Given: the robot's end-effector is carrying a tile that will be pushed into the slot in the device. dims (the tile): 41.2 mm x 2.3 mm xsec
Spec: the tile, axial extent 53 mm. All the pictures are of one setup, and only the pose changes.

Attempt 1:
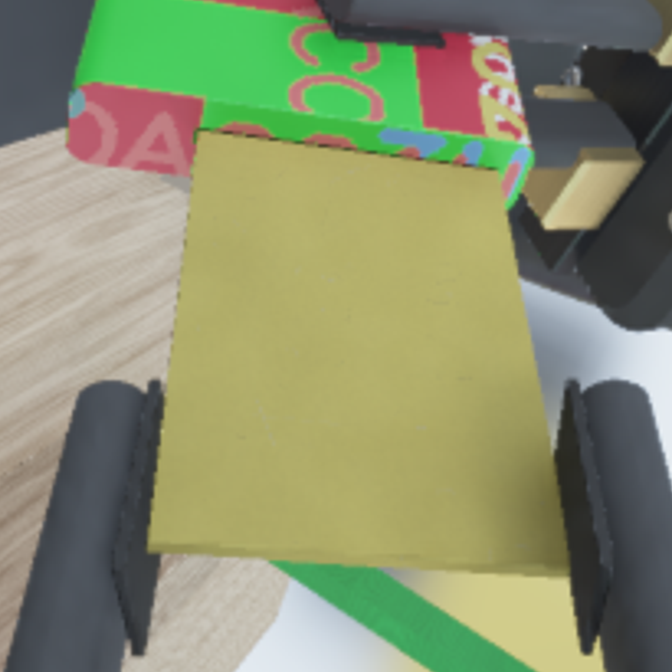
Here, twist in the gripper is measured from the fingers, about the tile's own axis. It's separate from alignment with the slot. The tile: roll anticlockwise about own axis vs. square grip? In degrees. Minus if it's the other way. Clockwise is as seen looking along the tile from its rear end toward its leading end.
-13.0
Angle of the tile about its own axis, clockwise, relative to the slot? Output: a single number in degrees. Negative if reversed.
0.0
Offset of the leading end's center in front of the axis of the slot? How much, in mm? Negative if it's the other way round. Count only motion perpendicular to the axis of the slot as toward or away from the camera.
0

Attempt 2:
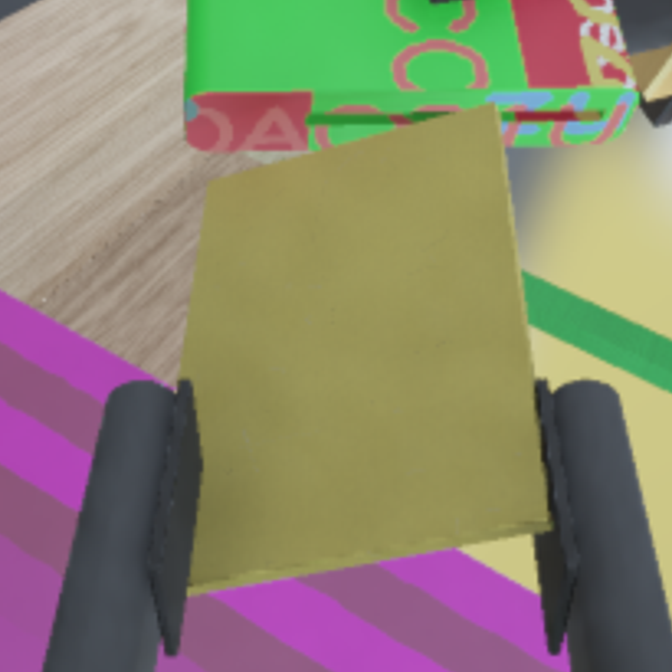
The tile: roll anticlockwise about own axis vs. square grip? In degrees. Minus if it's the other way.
22.0
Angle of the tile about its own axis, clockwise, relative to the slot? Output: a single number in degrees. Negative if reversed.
-27.1
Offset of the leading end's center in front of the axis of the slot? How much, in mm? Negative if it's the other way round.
2

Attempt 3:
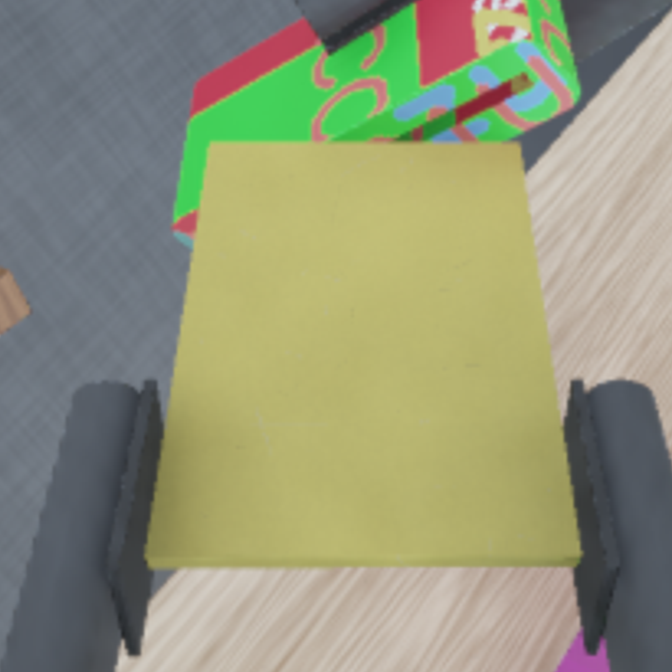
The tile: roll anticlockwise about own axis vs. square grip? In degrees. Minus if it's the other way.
0.0
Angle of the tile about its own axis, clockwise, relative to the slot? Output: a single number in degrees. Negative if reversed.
37.0
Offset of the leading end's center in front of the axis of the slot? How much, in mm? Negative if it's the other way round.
1

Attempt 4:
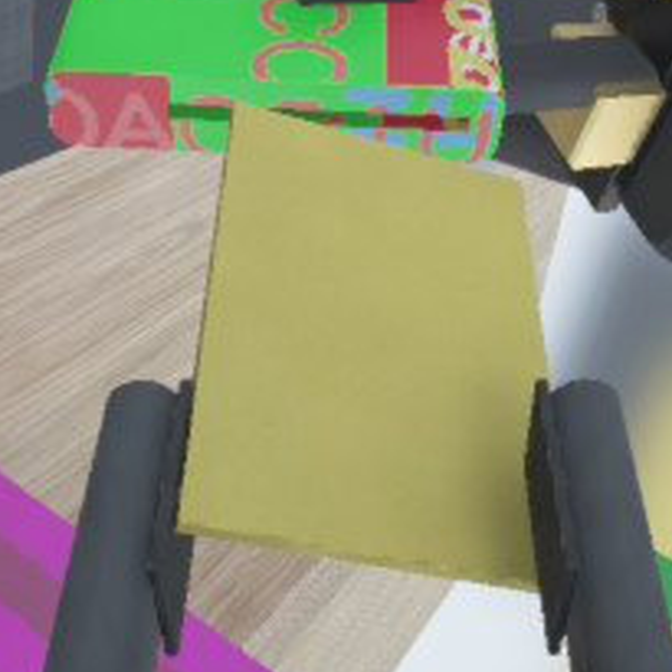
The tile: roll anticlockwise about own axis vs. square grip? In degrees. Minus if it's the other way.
-22.1
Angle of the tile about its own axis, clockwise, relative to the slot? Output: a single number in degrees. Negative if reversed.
18.5
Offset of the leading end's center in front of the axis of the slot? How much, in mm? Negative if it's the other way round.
0

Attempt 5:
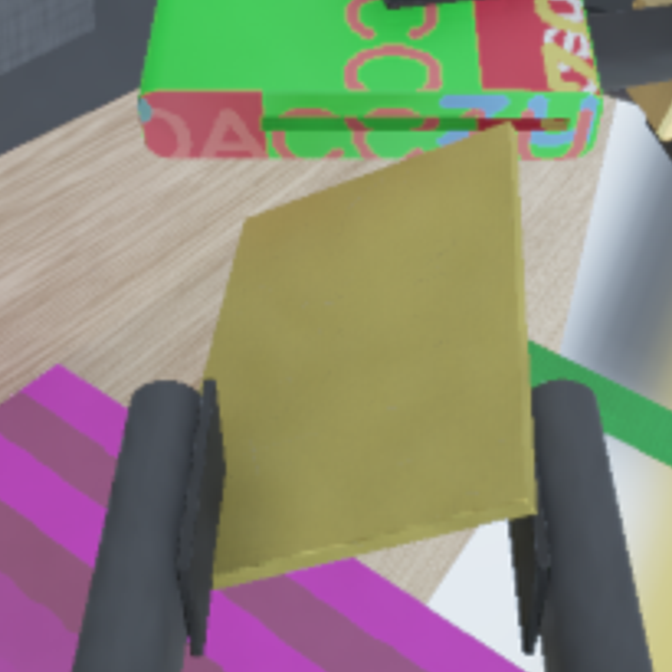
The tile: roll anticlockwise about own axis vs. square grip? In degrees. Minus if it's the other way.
29.1
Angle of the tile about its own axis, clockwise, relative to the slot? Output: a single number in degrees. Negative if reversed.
-29.7
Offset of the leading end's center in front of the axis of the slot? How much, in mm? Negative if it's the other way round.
-6

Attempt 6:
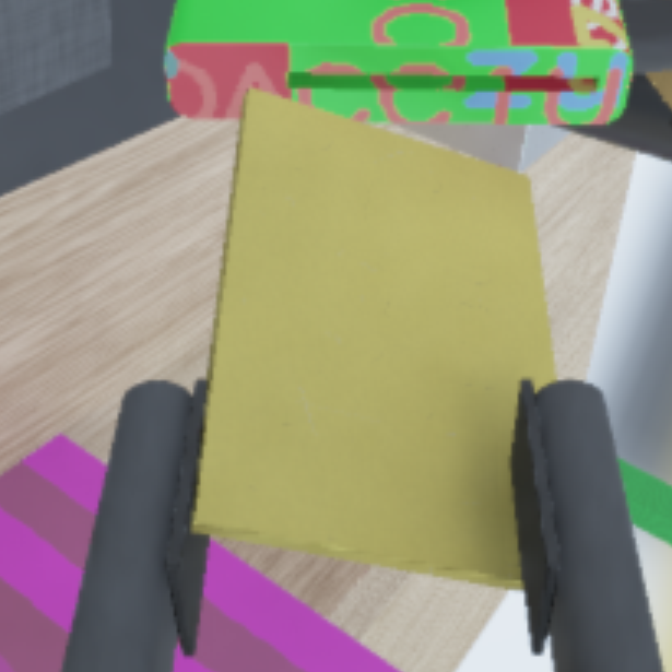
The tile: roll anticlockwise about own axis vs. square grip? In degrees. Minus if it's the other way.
-24.9
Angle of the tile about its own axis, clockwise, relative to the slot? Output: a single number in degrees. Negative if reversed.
24.9
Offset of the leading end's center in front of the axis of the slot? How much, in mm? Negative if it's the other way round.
-4

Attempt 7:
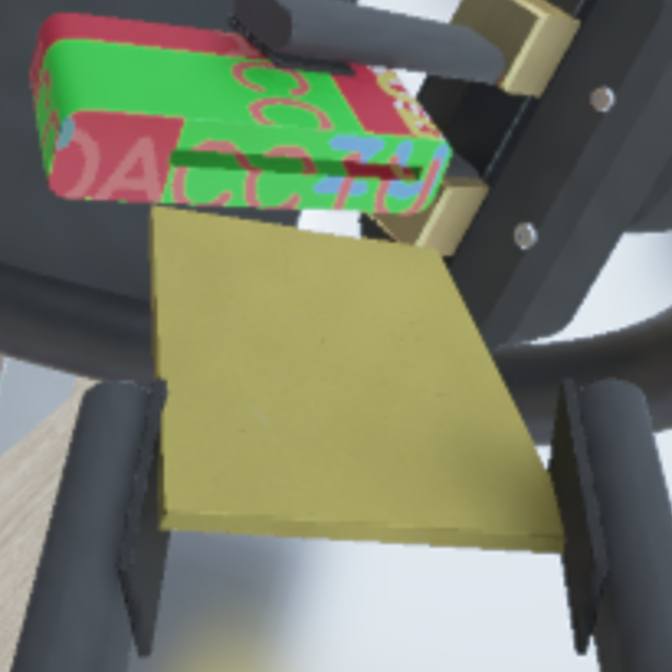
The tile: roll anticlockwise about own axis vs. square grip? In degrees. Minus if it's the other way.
-16.8
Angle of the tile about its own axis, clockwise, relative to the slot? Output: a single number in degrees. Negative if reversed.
0.4
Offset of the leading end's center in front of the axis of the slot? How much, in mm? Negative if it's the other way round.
2
